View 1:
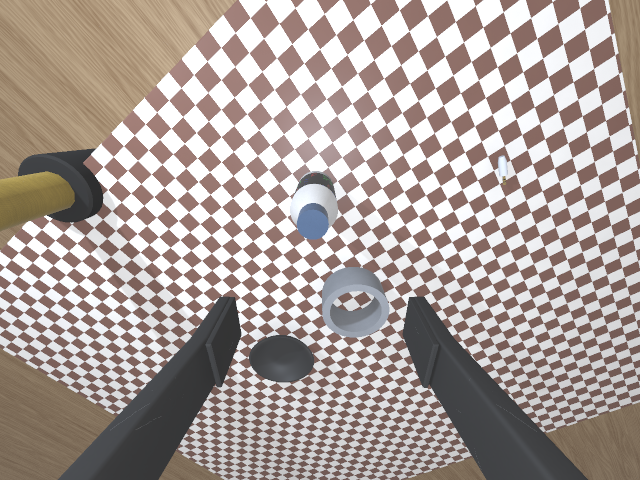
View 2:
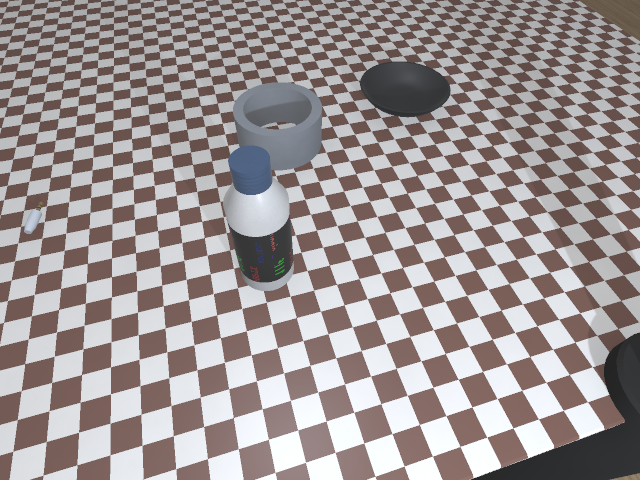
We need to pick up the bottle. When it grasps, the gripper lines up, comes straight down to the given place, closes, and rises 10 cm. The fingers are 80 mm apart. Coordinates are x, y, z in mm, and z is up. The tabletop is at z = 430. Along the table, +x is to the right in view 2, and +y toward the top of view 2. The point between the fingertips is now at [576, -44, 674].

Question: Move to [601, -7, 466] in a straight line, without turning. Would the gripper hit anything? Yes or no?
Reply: No
